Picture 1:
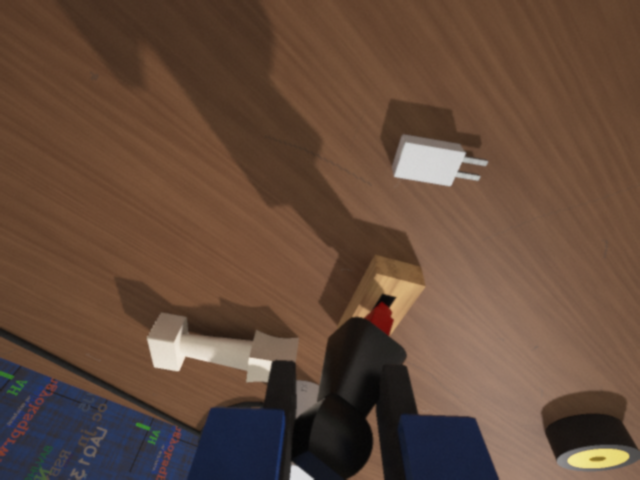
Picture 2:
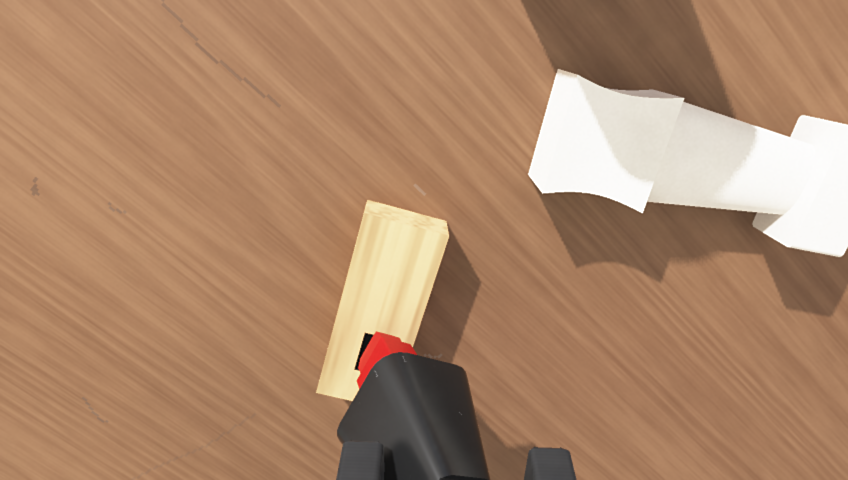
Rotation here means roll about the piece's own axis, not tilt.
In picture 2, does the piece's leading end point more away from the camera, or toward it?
away

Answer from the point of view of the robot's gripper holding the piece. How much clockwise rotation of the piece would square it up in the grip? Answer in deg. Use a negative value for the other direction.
-29.2

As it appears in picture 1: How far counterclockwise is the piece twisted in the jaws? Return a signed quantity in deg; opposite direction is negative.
-29.2

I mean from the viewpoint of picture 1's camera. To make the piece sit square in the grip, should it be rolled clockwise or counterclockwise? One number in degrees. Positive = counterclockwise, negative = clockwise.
29.2

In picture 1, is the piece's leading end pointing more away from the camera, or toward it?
away

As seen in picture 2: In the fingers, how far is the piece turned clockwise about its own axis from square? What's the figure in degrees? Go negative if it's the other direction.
29.2
